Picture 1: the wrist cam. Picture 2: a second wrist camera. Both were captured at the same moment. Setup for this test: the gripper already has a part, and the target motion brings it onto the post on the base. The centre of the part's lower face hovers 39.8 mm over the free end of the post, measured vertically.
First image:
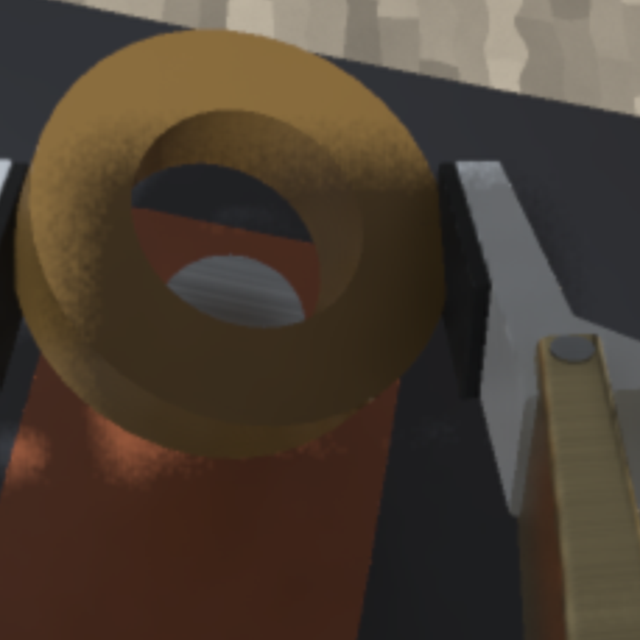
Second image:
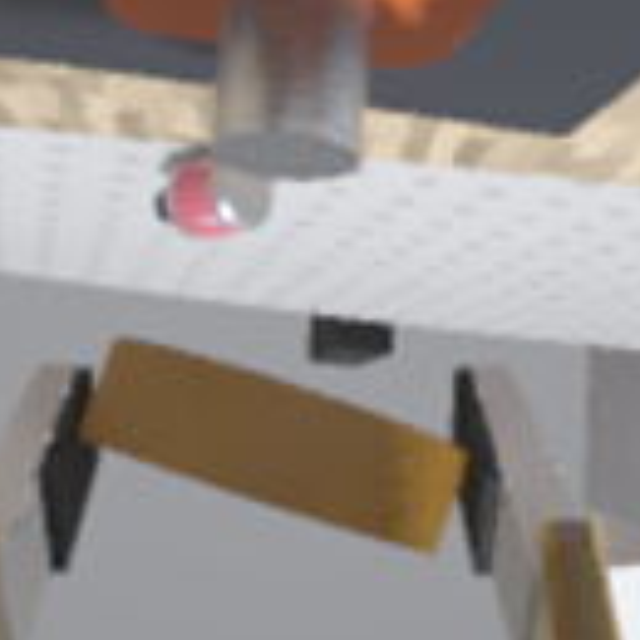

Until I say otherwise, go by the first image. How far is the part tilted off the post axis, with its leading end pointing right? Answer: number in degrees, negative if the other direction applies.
-13
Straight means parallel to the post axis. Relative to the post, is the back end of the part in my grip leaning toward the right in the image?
Yes
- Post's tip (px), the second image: (284, 157)
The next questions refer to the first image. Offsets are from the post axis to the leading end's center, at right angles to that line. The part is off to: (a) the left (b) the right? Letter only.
a
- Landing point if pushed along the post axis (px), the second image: (309, 147)
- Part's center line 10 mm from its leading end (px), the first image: (237, 232)
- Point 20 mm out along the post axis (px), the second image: (274, 278)
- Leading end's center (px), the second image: (289, 401)
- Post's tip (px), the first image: (229, 323)
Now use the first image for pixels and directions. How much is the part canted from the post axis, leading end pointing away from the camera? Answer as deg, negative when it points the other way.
-2
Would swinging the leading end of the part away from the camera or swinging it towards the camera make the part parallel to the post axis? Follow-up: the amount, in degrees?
2 degrees away
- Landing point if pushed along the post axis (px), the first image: (203, 357)
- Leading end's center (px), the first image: (215, 262)
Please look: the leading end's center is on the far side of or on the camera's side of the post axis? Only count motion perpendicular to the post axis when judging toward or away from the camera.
Camera's side
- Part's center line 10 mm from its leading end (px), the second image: (268, 464)
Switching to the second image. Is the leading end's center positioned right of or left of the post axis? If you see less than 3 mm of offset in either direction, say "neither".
Right
